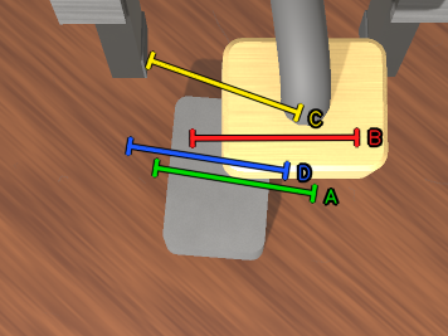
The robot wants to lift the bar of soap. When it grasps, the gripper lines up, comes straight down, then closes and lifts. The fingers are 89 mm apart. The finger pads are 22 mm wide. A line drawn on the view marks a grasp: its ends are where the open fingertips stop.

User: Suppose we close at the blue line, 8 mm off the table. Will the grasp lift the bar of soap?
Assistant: Yes
